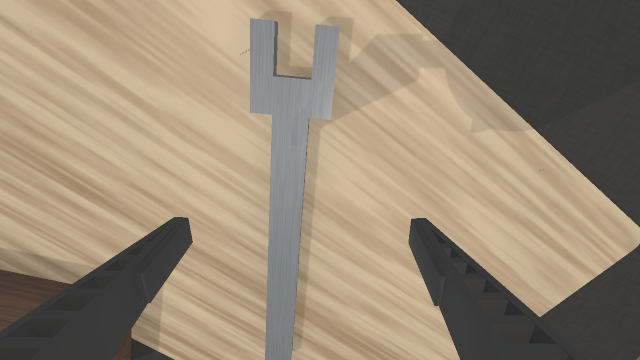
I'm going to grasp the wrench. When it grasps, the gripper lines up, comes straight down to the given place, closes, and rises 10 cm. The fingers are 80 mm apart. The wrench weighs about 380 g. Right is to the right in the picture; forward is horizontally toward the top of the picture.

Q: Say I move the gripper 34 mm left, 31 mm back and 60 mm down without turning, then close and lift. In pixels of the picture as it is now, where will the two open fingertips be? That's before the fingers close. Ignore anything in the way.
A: (181, 220) and (319, 221)

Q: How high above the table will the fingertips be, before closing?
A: 7 mm

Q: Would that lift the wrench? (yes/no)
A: yes

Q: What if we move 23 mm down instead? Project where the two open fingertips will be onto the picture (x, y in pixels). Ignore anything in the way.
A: (211, 202) and (396, 202)

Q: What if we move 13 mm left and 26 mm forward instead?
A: (140, 163) and (377, 164)
